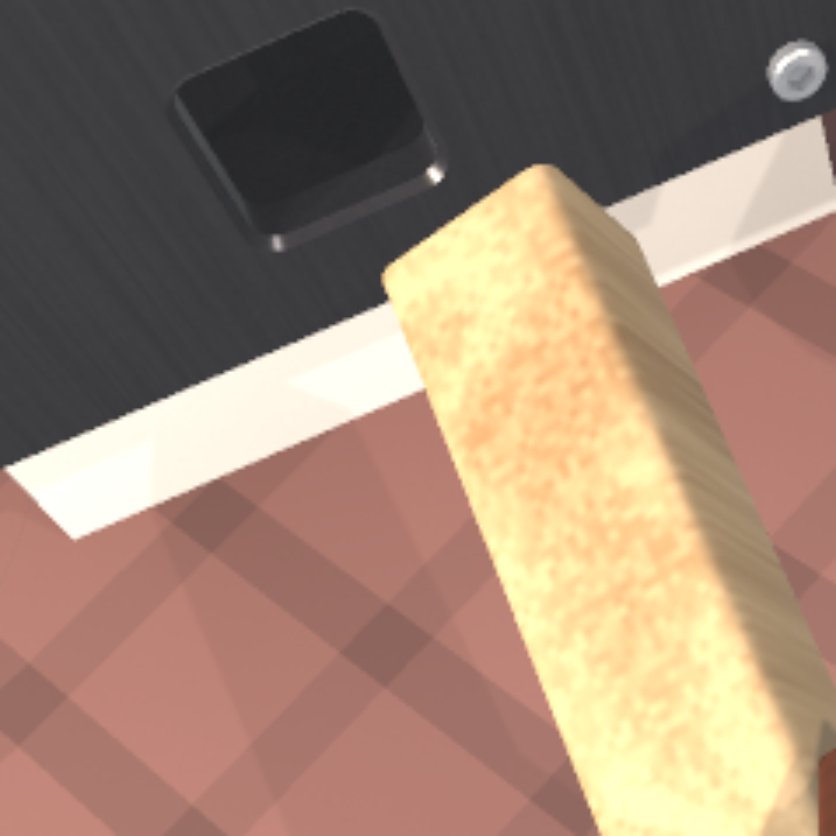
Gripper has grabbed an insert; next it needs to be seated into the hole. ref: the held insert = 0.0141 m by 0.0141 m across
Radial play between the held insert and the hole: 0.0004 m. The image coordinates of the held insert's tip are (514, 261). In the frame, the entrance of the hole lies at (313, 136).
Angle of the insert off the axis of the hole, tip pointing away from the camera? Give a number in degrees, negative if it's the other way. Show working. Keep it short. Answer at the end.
If it were straight, the insert would be seen about 44° from end-on
It's seen about 55° from end-on
Its rear end leans 55 - 44 = 11° away from the camera, so its tip points towards the camera
=> -11
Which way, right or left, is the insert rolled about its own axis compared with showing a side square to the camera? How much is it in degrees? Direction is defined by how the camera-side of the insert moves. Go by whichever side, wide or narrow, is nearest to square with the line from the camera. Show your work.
Across its tip, its midline runs from (433, 317) to (598, 204)
Square to the camera, that would run from (418, 301) to (609, 222)
So it's rolled about 19° left
=> 19° left
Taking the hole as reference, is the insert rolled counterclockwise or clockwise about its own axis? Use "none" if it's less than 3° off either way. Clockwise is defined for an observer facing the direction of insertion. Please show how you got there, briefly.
Across its tip, its midline runs from (433, 317) to (598, 204)
Matched to the hole, that would run from (419, 302) to (609, 220)
So it's rolled about 18° counterclockwise
=> counterclockwise
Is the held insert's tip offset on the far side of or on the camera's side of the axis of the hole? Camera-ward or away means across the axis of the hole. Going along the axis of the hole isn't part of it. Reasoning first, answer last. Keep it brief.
Tip at (514, 261), hole at (313, 136)
Gap along the axis ≈ 16.8 mm
Pushed straight in, it lands at (448, 103)
Its miss has a component of 13.9 px away from the camera
Scale that way ≈ 11.89 px/mm
Offset = 13.9 / 11.89 = 1.2 mm
=> far side
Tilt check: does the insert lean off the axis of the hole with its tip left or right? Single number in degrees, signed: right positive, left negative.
-1
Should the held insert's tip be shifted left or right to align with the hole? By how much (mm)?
9.8 mm left
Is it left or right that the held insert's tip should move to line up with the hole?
left
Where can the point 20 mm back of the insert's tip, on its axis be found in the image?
(617, 509)
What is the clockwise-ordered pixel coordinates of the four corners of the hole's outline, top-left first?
(165, 96), (369, 7), (447, 171), (264, 251)
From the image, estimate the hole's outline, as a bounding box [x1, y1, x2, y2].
[165, 7, 447, 251]
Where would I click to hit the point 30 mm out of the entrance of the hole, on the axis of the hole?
(423, 442)
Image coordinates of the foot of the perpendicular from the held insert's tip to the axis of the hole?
(372, 298)
